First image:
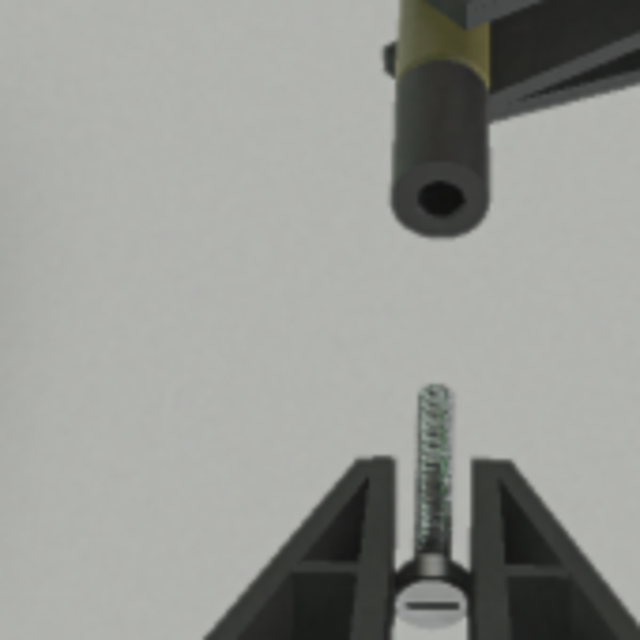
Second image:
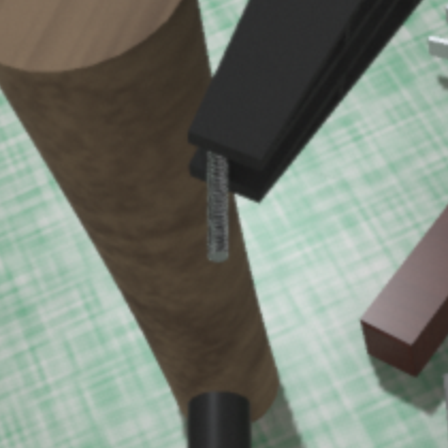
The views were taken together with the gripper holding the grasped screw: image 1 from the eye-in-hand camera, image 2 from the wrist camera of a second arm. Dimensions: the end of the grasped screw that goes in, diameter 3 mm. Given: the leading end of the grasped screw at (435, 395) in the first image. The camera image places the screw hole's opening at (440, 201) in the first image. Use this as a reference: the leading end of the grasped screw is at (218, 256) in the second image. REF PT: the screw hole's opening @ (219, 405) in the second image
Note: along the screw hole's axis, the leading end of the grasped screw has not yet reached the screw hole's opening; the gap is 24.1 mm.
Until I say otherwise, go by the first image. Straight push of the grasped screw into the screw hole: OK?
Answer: Yes. It's lined up and straight, so slide it straight in.
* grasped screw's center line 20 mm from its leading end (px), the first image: (431, 587)
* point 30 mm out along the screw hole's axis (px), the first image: (434, 448)
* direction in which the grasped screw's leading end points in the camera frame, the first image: [0.00, -0.60, 0.80]
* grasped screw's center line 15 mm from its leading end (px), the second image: (217, 173)
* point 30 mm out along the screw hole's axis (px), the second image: (218, 223)
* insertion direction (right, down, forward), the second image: [0.00, 0.85, -0.52]
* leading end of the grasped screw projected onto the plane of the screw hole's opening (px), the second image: (219, 405)
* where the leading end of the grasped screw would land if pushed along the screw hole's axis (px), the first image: (440, 201)
